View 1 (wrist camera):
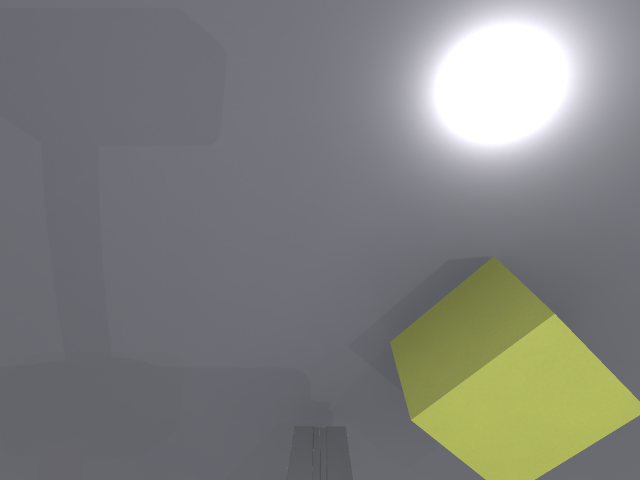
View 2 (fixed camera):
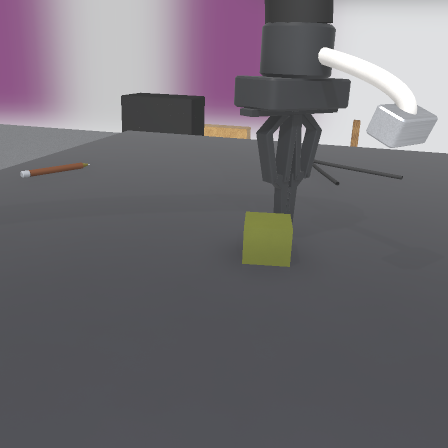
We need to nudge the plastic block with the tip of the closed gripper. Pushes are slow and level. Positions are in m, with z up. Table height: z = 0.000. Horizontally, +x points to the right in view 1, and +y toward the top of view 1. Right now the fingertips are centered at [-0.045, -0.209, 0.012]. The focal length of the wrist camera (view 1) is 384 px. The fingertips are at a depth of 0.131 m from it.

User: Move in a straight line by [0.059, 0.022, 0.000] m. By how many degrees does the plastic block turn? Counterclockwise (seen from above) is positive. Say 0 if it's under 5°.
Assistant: 42
